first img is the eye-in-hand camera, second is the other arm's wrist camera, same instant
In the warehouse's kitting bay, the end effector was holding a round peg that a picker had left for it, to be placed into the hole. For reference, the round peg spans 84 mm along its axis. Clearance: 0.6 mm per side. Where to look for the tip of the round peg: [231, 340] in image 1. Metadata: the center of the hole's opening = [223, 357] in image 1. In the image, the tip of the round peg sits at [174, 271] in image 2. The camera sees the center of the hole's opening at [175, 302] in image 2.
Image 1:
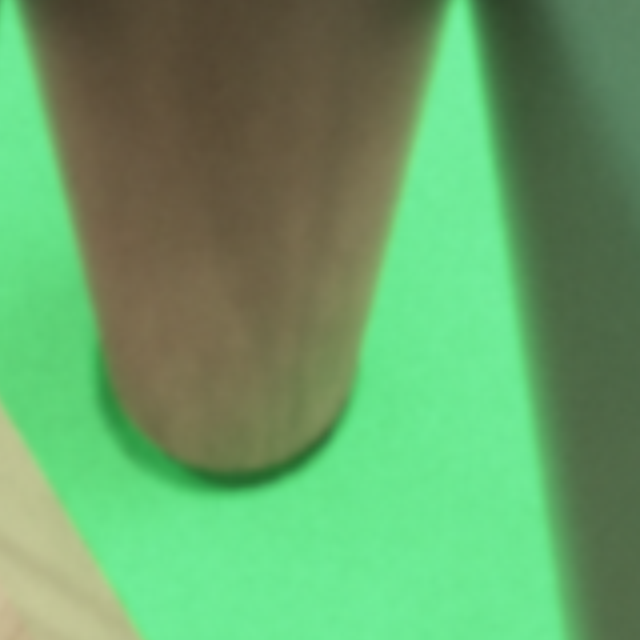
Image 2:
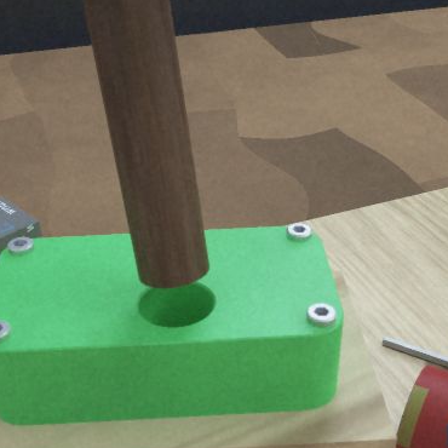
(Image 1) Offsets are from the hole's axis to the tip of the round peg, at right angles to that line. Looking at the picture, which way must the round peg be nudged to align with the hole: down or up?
Down
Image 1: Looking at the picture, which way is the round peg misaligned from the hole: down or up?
Up
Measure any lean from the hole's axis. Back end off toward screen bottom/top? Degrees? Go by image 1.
Toward screen top, 10°
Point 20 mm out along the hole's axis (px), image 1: [195, 340]
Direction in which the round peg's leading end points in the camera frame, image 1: [0.01, 0.41, 0.91]
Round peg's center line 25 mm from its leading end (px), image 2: [155, 163]
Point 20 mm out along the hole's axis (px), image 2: [170, 226]
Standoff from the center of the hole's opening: 7.5 mm
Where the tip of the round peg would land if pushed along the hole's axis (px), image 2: [176, 298]
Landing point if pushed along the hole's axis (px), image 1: [240, 347]
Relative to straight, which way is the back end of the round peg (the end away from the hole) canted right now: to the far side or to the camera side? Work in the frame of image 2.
Far side
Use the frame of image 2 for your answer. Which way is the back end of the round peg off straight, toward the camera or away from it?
Away from the camera, by 9°.
